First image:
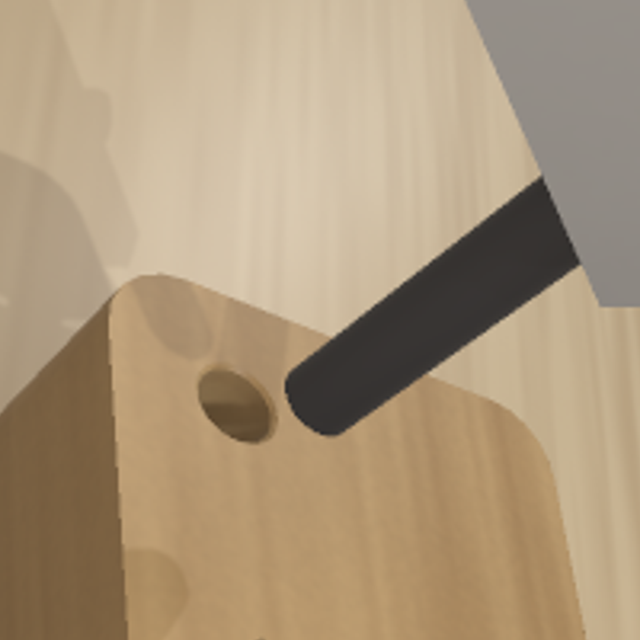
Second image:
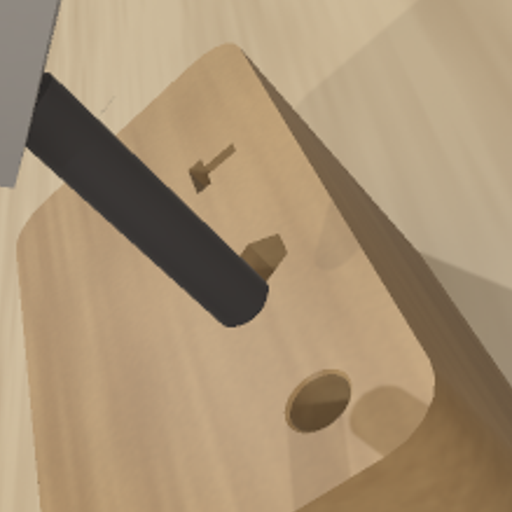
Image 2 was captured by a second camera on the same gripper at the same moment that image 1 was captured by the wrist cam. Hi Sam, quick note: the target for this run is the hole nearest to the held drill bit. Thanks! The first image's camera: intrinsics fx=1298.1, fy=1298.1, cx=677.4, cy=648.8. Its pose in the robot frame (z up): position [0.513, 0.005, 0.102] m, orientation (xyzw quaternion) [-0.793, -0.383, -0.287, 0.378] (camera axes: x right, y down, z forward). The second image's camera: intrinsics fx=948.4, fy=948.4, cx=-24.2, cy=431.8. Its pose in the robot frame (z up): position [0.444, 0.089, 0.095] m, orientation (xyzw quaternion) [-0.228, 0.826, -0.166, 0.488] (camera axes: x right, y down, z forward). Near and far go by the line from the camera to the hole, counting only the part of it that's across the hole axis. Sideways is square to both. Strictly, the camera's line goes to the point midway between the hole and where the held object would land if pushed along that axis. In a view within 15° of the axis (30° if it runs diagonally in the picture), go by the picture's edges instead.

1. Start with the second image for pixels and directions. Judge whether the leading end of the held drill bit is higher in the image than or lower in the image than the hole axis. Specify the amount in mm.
higher, 1.6 mm
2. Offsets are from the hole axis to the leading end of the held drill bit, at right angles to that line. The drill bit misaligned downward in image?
No
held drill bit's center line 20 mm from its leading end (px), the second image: (66, 137)
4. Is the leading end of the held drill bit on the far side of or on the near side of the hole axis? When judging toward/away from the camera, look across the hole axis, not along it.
far side
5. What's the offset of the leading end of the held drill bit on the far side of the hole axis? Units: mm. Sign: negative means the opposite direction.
+4.4
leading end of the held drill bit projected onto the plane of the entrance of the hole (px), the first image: (238, 465)
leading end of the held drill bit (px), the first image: (313, 404)
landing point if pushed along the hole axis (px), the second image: (304, 360)
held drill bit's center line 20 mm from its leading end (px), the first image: (553, 226)
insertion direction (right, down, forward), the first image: [-0.74, 0.38, 0.55]
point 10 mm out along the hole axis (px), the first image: (331, 321)
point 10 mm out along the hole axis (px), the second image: (240, 330)
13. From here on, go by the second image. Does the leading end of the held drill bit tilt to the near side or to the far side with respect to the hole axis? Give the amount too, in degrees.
near side, 2°
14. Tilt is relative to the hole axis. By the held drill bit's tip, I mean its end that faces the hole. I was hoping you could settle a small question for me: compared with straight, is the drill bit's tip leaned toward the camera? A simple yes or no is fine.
Yes
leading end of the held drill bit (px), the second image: (247, 306)
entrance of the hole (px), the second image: (317, 400)
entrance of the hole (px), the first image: (237, 403)
